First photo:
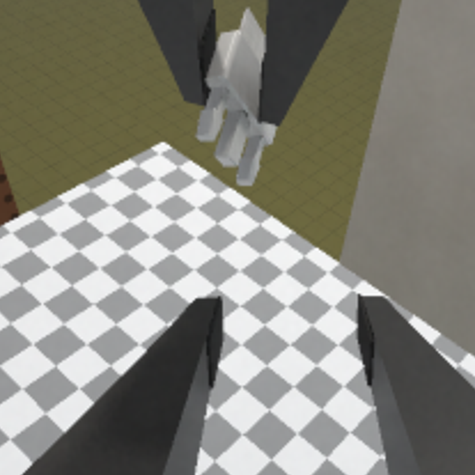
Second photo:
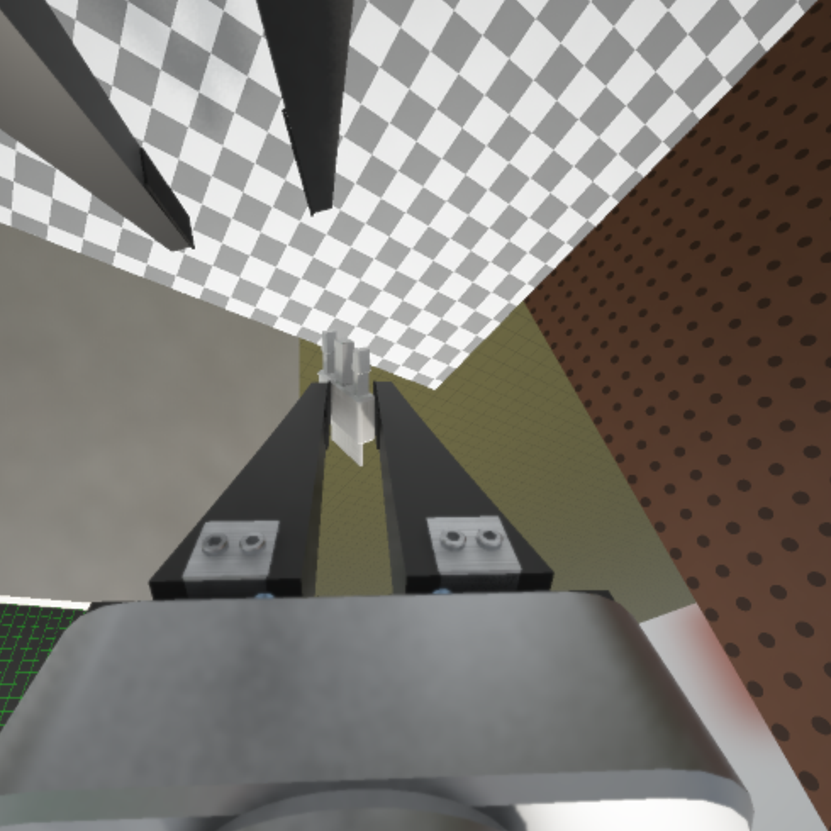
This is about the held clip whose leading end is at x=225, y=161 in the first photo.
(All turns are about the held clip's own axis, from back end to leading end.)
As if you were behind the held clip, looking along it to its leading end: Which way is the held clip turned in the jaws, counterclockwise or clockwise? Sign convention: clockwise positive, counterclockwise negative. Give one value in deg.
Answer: 30
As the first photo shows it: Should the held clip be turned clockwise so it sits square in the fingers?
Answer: yes
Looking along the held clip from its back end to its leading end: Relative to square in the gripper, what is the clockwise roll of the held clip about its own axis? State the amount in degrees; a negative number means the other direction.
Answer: 30
